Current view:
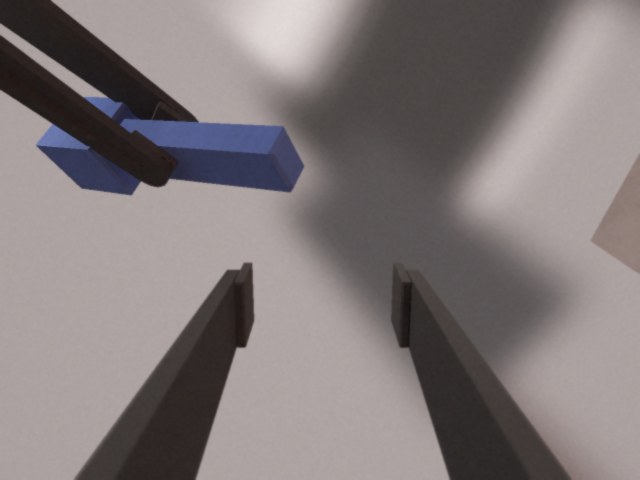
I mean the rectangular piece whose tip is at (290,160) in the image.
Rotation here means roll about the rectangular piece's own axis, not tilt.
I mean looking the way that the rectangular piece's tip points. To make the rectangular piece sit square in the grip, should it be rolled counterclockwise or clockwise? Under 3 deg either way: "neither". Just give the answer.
counterclockwise
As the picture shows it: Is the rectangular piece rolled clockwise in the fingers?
no
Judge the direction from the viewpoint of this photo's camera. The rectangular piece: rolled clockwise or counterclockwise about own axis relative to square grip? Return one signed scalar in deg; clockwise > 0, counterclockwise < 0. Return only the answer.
-7
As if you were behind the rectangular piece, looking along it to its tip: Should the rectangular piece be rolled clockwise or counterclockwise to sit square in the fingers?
counterclockwise
